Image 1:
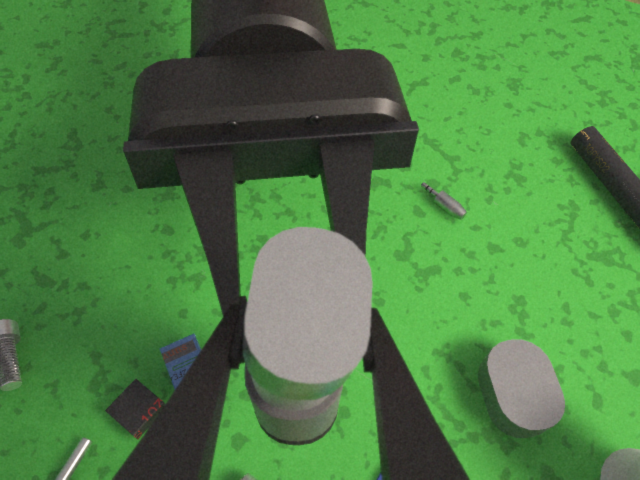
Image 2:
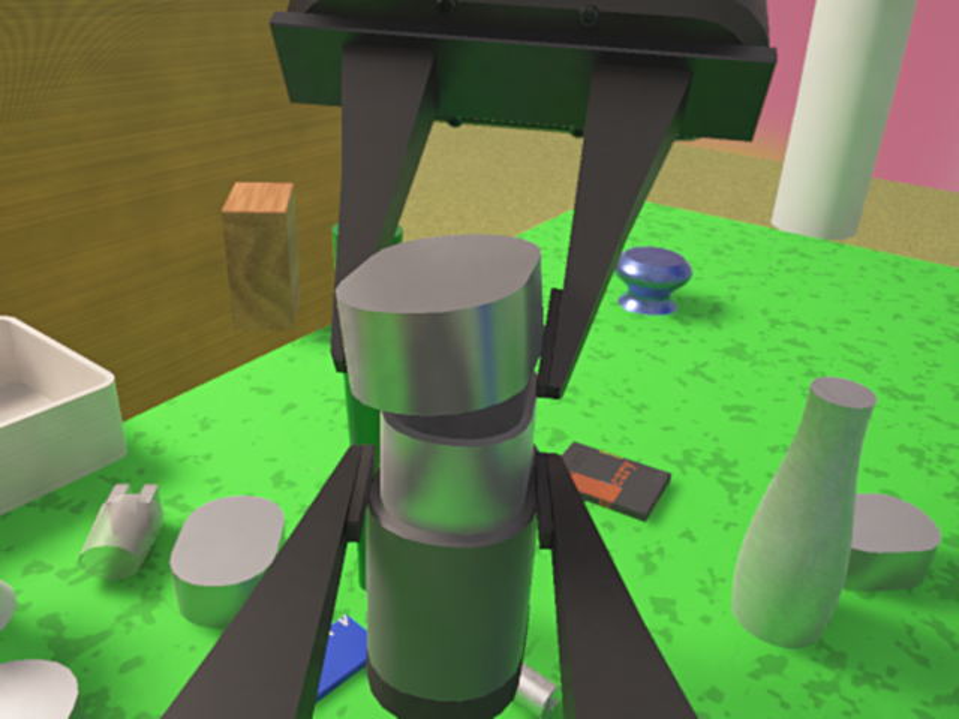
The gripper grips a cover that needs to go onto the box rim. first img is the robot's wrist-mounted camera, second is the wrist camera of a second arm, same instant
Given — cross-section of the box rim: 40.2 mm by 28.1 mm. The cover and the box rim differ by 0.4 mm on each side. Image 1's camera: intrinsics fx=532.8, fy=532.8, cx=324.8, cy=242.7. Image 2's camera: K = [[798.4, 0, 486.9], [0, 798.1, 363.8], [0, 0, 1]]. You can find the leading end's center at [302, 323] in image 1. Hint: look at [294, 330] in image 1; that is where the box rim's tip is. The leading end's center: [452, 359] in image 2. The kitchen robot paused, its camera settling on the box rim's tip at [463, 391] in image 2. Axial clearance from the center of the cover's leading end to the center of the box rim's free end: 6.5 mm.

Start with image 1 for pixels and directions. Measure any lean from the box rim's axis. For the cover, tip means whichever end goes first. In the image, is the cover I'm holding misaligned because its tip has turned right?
No
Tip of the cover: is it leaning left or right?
Left.
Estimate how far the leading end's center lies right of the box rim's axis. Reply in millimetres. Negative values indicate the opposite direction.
2.6
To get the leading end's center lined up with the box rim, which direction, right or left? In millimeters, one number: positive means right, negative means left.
-2.6
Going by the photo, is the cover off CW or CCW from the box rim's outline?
It's off 4° CW.
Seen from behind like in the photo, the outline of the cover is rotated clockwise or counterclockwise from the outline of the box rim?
clockwise
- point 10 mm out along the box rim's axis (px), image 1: [293, 318]
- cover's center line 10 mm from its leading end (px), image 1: [307, 310]
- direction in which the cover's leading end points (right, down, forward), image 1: [-0.16, 0.49, 0.86]
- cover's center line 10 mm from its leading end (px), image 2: [447, 310]
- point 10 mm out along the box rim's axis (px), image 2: [466, 345]
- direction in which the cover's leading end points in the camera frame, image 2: [0.07, 0.91, 0.41]
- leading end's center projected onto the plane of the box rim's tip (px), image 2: [450, 390]
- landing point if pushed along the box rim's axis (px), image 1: [302, 331]
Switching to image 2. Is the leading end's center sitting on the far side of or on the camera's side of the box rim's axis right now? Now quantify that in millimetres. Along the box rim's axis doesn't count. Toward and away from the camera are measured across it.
0.5 mm to the far side
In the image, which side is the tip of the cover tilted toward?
Right
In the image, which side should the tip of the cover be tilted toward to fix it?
Left
